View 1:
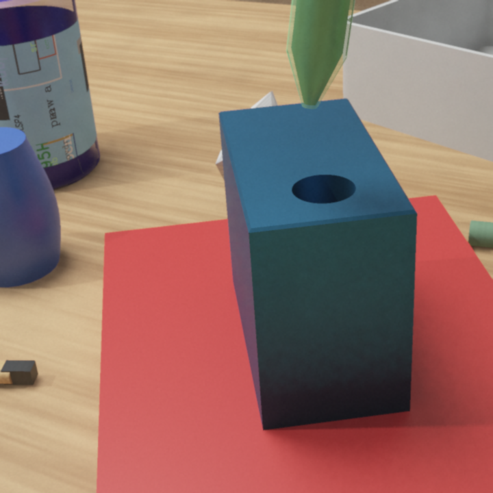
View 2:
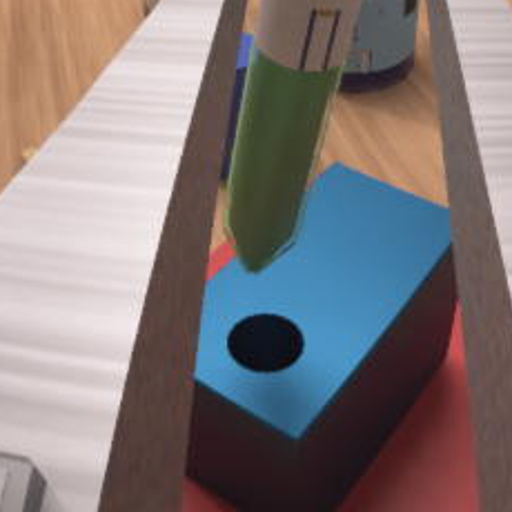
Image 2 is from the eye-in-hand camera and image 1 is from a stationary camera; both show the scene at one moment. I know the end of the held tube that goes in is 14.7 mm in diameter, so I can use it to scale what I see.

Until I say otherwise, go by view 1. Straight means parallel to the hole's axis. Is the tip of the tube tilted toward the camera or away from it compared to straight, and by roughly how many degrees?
Toward the camera, 6°
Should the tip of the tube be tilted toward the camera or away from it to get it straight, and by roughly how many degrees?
Away from the camera, 6°
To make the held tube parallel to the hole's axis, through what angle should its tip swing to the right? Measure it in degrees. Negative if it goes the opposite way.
9
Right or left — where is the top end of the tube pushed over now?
It is pushed over to the right.
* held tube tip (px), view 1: (309, 106)
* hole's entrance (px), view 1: (323, 188)
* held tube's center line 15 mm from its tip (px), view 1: (317, 46)
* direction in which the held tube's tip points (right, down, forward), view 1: [-0.10, 0.90, 0.43]
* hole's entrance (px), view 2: (265, 342)
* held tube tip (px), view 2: (252, 268)
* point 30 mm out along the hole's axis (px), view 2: (258, 252)
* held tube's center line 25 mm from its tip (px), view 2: (270, 183)
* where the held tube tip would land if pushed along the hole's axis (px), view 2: (258, 333)
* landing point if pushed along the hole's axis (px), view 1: (312, 187)
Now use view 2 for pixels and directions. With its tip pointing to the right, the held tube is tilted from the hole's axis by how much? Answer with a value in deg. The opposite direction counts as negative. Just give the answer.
-10
